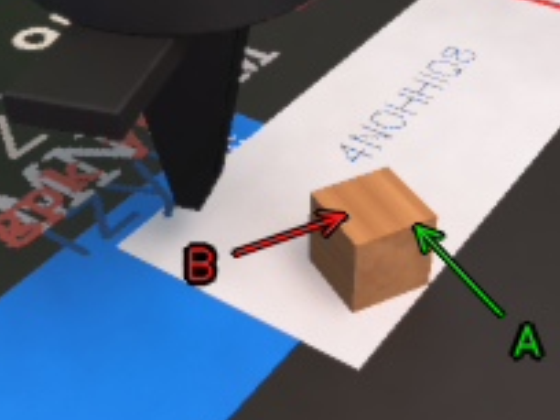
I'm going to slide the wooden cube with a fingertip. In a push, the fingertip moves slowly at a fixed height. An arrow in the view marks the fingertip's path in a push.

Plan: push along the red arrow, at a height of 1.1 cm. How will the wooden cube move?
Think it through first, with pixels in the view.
The push goes from (235, 253) to (343, 216).
In the view, it goes mostly right.
The center of mass is at (370, 238).
The push's line passes above the center of mass.
Pushing right, above the center of mass, turns it clockwise.
Answer: It slides, and turns clockwise by about 45° (seen from above).
